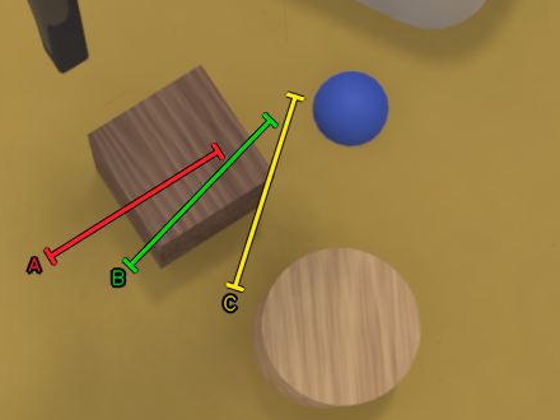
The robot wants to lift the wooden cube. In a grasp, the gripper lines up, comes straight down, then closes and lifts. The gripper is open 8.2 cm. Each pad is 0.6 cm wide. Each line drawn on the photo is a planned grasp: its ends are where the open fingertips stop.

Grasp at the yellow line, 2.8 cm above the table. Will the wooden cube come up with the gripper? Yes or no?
No
